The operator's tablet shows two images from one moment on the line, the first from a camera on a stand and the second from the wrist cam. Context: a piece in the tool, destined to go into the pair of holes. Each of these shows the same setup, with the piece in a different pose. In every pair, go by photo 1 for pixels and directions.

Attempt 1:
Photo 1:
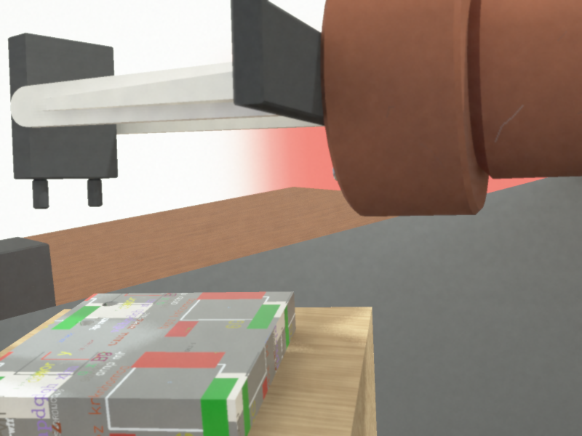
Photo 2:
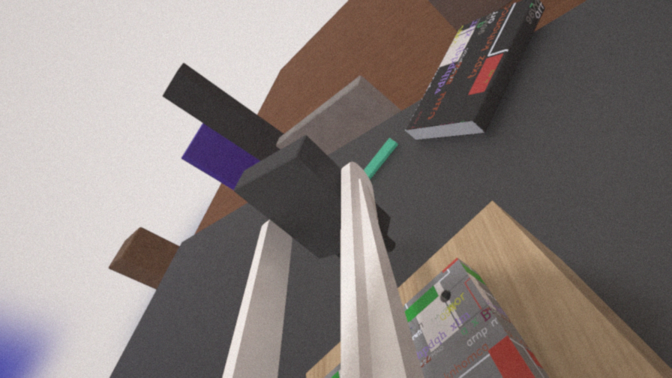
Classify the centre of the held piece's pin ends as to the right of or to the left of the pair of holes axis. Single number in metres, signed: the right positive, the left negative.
-0.0050

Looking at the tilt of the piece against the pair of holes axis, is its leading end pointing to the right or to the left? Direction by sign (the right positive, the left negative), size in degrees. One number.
-4

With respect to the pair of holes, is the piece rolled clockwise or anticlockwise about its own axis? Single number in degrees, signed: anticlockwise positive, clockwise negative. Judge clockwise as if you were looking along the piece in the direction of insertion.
-30

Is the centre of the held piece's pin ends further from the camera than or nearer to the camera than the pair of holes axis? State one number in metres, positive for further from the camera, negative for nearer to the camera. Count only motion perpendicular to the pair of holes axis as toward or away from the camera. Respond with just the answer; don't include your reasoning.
+0.0072

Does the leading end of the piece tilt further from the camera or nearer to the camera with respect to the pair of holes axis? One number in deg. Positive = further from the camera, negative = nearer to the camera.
-7
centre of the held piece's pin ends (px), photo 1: (69, 208)
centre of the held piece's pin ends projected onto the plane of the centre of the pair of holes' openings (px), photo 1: (80, 308)

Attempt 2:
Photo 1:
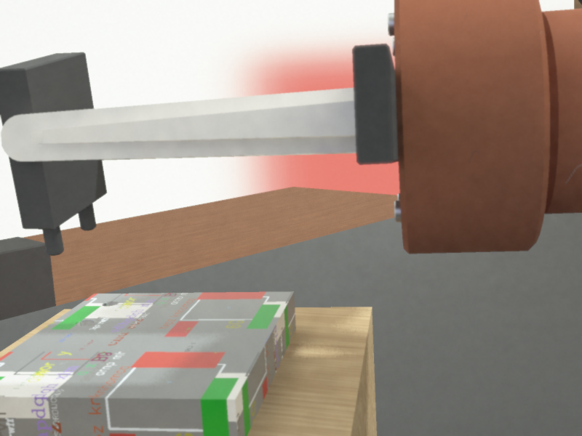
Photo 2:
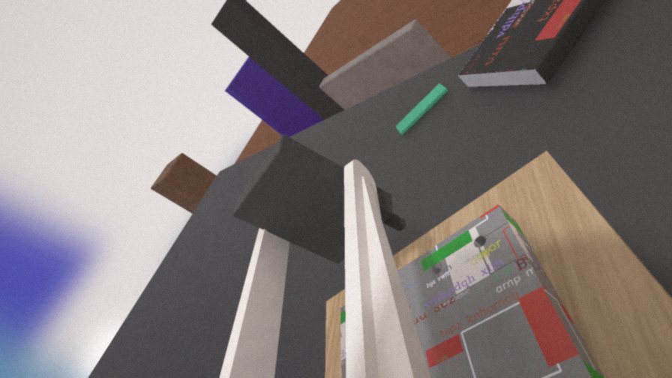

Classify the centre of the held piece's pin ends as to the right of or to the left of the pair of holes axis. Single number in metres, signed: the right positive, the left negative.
-0.0047

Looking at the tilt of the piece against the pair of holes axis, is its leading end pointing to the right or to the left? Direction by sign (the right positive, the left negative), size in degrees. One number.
+3

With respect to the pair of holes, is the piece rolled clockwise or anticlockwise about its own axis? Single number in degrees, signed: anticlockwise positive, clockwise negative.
-4

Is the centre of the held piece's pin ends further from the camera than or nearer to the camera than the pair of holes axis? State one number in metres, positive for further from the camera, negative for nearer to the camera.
-0.0118

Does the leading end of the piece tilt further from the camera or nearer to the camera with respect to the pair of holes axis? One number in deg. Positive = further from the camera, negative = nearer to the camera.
+9
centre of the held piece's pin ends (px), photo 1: (73, 240)
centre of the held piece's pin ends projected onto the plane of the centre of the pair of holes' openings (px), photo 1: (82, 326)

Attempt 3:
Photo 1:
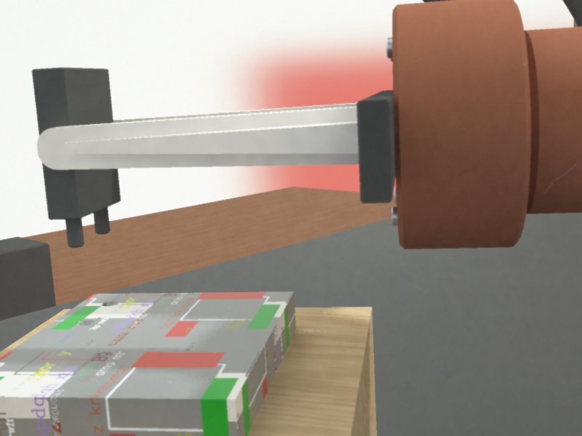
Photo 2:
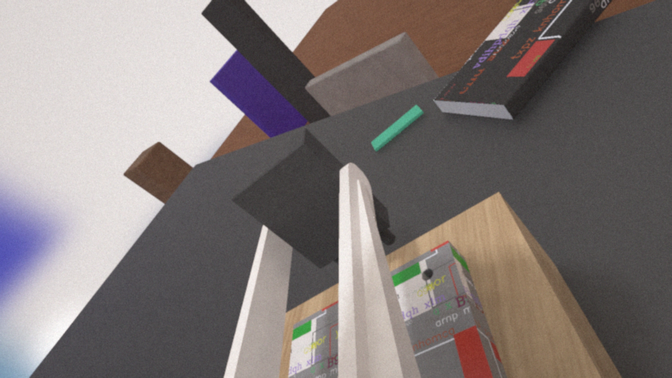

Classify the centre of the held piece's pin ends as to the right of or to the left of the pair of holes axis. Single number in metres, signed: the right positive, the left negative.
0.0000

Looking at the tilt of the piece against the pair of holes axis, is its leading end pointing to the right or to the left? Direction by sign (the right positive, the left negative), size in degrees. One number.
0

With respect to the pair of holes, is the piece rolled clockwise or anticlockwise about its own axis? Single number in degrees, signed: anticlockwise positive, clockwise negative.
0

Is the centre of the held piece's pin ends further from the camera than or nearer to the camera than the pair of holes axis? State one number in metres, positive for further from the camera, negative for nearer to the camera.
0.0000

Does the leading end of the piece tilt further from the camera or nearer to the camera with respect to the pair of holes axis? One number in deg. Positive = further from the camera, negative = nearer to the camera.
0
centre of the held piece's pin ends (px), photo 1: (90, 239)
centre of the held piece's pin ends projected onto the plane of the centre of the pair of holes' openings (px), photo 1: (97, 312)

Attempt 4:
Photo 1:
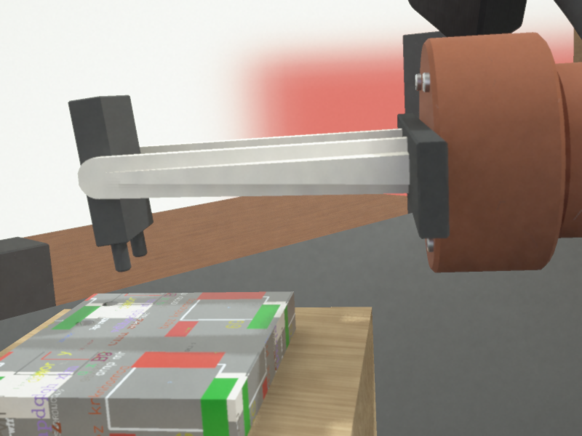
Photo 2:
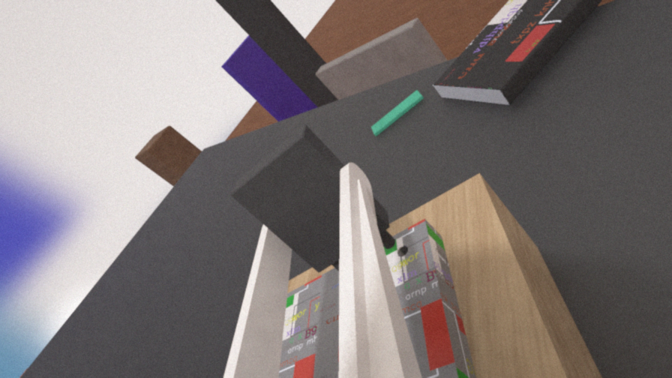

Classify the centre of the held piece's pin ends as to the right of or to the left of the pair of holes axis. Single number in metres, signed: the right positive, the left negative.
+0.0115

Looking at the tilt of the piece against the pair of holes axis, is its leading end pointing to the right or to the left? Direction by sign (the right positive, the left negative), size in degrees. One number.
+5

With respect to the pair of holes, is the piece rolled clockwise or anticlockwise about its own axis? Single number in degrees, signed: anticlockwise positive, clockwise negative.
+6

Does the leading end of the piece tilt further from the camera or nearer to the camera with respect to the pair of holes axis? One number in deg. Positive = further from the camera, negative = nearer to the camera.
-2
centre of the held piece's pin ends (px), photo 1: (132, 263)
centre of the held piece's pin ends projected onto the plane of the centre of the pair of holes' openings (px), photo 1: (136, 308)

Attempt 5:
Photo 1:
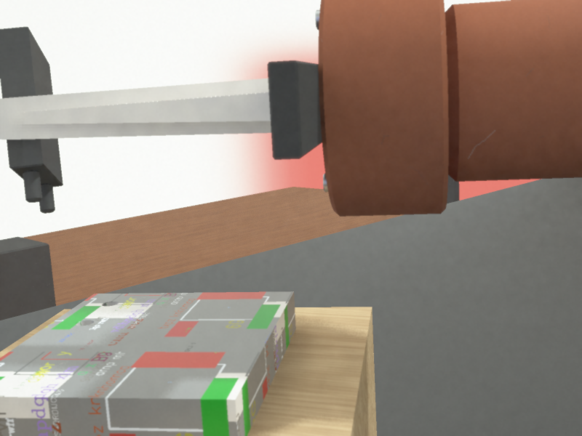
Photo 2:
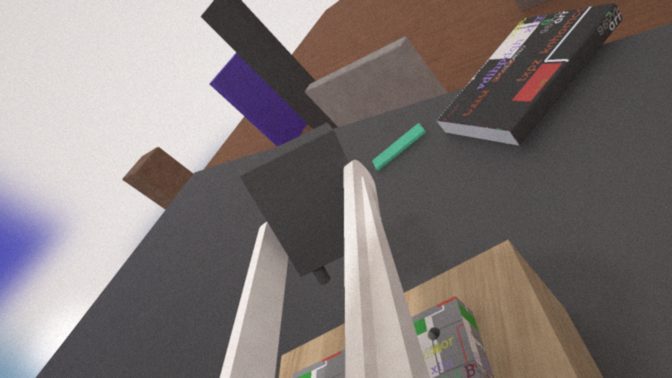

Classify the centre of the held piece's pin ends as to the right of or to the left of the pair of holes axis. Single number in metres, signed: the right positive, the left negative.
-0.0126

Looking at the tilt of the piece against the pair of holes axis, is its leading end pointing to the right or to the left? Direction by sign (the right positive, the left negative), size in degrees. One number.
0

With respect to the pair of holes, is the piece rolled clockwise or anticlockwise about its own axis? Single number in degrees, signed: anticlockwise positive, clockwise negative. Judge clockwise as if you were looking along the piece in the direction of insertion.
+17

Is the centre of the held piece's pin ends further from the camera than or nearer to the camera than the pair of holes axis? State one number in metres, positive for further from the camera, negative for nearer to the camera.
+0.0049

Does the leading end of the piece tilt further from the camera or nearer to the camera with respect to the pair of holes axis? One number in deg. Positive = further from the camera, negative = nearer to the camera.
-19
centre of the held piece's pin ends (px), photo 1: (41, 207)
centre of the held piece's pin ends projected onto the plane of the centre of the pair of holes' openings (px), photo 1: (53, 314)
